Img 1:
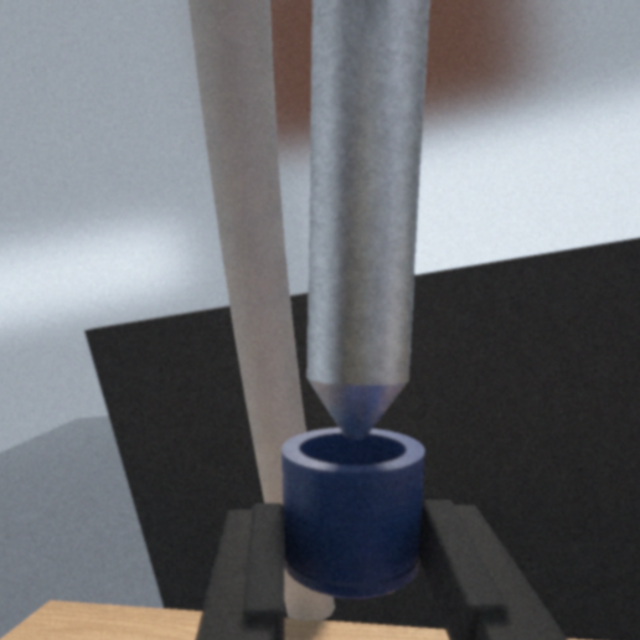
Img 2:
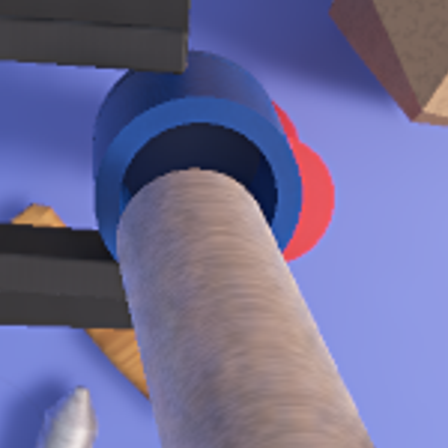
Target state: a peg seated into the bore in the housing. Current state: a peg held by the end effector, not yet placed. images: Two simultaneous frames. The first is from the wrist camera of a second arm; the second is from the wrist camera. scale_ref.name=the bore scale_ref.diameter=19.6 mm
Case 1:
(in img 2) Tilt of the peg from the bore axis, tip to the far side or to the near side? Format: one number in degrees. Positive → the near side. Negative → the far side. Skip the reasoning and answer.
+2
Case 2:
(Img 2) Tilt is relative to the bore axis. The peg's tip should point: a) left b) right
b
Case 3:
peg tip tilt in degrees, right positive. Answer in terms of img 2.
-4
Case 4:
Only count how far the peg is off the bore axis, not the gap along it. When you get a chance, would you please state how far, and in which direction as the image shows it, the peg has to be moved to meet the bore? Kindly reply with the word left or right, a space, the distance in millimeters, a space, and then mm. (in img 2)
right 2.5 mm
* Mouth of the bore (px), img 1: [352, 447]
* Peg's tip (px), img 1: [355, 437]
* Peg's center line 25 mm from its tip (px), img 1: [360, 291]
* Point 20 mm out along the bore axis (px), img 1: [354, 337]
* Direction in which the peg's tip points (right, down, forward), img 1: [-0.01, 0.97, 0.25]
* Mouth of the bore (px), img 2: [198, 199]
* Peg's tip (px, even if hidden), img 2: [179, 208]
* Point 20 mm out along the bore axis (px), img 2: [211, 258]
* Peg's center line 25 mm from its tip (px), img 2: [209, 292]
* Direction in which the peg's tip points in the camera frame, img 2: [-0.14, -0.46, 0.88]
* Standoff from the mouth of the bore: 2.8 mm
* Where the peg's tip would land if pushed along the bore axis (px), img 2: [178, 200]
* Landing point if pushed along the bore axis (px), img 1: [355, 451]
